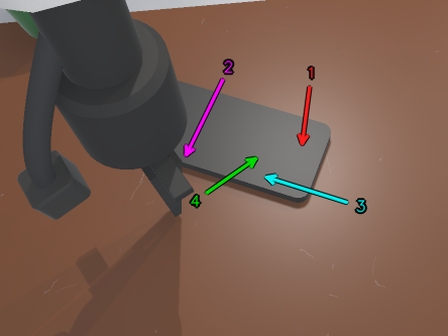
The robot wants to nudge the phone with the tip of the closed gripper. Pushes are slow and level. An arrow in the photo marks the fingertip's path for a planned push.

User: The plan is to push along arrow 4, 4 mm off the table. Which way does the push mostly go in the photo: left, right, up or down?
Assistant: right

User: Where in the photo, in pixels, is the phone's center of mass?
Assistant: (233, 138)

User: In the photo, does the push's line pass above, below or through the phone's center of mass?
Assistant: Below it

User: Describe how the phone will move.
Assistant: It slides, and turns counterclockwise by about 20° (seen from above).
